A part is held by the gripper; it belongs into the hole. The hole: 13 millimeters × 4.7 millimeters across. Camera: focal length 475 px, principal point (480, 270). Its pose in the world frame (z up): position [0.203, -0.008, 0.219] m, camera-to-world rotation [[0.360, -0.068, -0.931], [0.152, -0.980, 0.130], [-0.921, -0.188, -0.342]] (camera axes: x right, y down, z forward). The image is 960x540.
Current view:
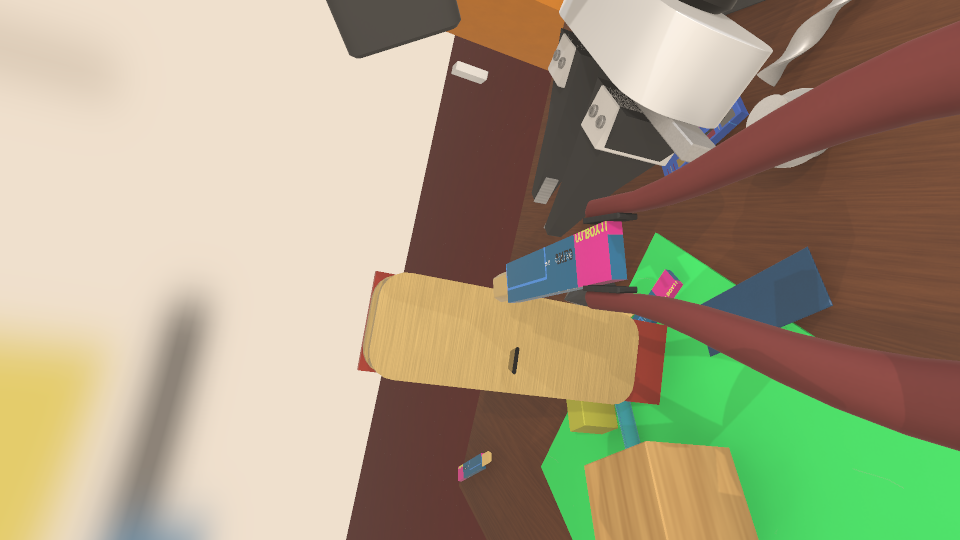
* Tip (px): (496, 288)
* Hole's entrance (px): (513, 360)
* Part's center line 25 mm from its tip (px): (521, 280)
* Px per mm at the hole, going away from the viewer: 1.9
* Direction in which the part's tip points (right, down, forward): [-0.32, 0.15, 0.94]
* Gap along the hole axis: 26.2 mm
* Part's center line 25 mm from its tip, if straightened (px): (524, 286)
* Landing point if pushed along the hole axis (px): (474, 290)

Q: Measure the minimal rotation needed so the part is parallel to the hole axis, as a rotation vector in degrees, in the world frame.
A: [0, 3, -4]

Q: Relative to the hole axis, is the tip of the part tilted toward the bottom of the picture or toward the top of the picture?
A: Down

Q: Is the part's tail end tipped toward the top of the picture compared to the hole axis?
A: Yes

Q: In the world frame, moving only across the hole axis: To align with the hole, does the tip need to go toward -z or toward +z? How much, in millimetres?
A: -z, 24.7 mm

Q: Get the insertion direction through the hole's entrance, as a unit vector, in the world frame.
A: [-1.00, 0.00, 0.00]

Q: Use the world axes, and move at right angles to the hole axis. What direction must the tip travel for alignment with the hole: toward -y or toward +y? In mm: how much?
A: -y, 29.3 mm

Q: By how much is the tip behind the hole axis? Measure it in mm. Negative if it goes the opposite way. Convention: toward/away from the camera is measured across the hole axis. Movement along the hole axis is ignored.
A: -23.1

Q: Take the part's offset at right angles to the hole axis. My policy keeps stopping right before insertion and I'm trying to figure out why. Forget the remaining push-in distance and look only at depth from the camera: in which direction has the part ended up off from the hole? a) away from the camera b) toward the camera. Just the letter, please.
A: b

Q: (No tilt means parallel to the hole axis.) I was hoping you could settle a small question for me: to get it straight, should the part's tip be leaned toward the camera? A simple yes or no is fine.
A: Yes

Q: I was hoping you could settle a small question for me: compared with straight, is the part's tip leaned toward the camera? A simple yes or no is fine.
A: No

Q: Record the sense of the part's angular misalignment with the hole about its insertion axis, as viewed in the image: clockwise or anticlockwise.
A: anticlockwise

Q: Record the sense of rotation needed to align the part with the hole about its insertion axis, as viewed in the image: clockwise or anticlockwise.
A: clockwise
